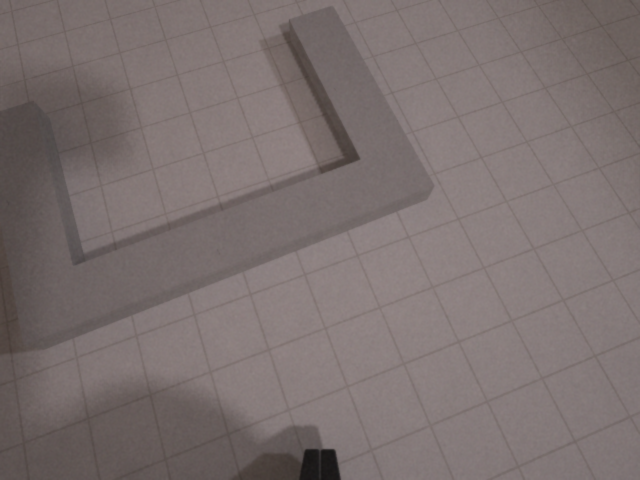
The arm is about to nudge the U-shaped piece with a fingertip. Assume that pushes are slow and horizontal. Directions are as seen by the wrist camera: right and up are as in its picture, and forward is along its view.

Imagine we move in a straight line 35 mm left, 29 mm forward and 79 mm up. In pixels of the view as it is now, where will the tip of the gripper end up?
(215, 184)

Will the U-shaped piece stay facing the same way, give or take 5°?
Yes.

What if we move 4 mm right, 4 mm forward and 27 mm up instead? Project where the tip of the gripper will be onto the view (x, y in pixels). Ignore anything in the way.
(332, 361)
